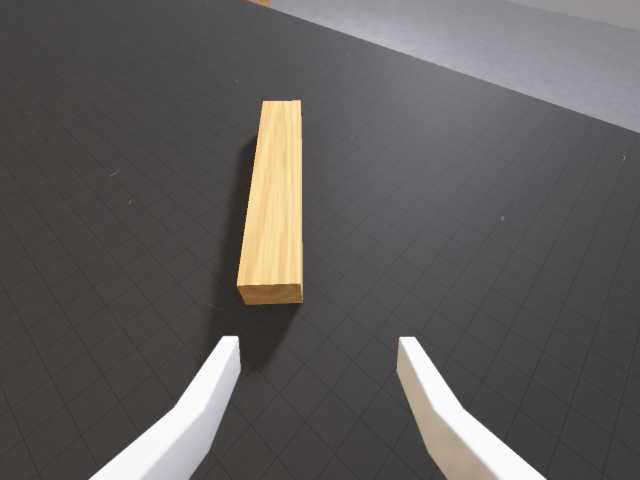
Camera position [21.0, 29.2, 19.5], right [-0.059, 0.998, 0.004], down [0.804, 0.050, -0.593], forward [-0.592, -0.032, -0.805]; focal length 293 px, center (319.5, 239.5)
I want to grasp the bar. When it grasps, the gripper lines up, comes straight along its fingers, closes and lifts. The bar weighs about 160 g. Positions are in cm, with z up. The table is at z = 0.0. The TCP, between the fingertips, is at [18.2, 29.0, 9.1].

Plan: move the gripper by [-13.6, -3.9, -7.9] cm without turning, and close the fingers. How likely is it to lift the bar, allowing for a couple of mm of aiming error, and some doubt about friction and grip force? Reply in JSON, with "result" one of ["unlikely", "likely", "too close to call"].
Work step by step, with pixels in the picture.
Open fingertips: [249, 209] and [313, 209]
Their height above the table: 1.2 cm
Way in: clear.
The fingers overlap it by 3.5 cm from their tips.
Width at the pads: 4.1 cm
Once gripped, the pads press on it head-on.
Weight: about 160 g
Center of mass: [278, 181]
The pads can hold that.
Answer: {"result": "likely"}

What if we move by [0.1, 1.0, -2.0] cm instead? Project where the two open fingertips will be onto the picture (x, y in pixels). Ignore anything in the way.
[274, 372] and [411, 372]

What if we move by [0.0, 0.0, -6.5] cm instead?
[266, 389] and [370, 389]

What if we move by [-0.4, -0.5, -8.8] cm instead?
[264, 388] and [355, 388]

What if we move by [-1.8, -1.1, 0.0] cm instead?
[221, 304] and [364, 304]

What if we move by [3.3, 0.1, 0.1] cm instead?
[215, 478] and [413, 479]

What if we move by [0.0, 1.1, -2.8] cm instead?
[280, 374] and [409, 374]

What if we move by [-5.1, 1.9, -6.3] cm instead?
[311, 298] and [399, 298]
